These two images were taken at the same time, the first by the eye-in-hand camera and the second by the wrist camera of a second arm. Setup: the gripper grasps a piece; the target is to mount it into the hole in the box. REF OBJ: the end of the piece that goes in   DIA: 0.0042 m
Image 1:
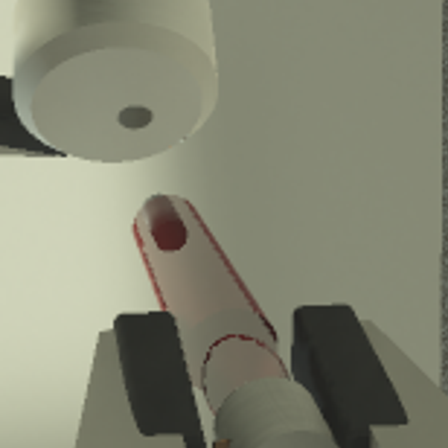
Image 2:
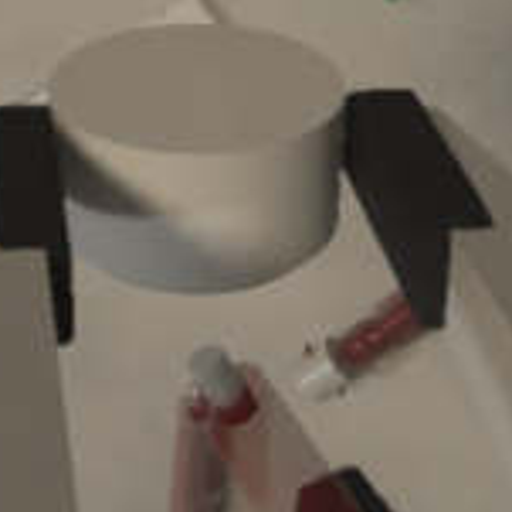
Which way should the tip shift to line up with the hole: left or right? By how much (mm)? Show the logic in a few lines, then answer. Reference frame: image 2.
Tip at (205, 357), hole at (176, 216)
Gap along the axis ≈ 17.9 mm
Pushed straight in, it lands at (206, 209)
Its miss has a component of 30.8 px right
Scale that way ≈ 10.02 px/mm
Offset = 30.8 / 10.02 = 3.1 mm
Answer: Left, 3.1 mm

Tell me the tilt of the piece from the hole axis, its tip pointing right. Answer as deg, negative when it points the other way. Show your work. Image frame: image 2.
Tip at (205, 357)
20 mm back along its center line: (287, 482)
If it were straight, that would be at (203, 508)
The difference has a component of 84.5 px right
At about 9.12 px/mm, that's 84.5 / 9.12 = 9.3 mm
Its back end leans asin(9.3 / 20) = 28° that way, so its tip points left
Answer: -28

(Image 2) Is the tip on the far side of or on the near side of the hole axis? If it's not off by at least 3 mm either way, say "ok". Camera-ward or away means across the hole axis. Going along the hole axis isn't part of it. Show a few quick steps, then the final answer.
Image 2: tip at (205, 357), hole at (176, 216)
Image 1: tip at (157, 208), hole at (135, 117)
Let g be the gap along the axis, d the offset away from image 2's camera, and s the offset to the right in image 2
s ≈ 3.1 mm
In image 2 it looks 14.8 mm out along the axis: 0.86 g - 0.5 d + 0.01 s = 14.8
In image 1 it looks 2.0 mm across the axis (right is positive): 0.98 d + 0.17 s = 2.0
Solving: g = 18.0 mm, d = 1.5 mm
Answer: ok

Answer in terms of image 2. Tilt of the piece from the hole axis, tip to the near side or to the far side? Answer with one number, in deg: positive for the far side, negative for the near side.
-6

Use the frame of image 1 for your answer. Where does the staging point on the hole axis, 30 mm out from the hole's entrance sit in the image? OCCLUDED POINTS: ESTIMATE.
(148, 299)

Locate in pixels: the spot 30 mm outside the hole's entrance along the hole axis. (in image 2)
(175, 457)

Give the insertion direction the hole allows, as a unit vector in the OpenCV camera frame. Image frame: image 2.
[-0.04, -0.88, -0.48]

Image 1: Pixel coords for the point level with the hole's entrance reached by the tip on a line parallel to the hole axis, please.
(148, 102)

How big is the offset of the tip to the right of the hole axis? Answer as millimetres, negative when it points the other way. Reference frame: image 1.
2.0

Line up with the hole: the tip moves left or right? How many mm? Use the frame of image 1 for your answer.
Left, 2.0 mm

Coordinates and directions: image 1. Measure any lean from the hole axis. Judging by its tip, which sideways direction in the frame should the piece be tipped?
Right
